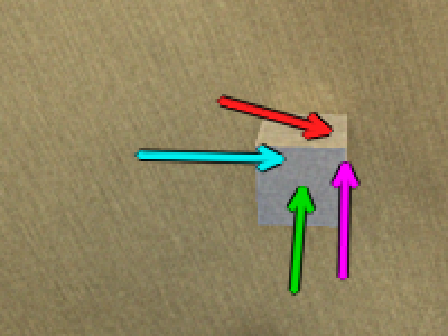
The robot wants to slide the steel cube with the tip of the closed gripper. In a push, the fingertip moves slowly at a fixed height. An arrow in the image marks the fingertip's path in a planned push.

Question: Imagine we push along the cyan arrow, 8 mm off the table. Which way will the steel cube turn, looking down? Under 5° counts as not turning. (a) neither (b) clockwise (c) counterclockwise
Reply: a
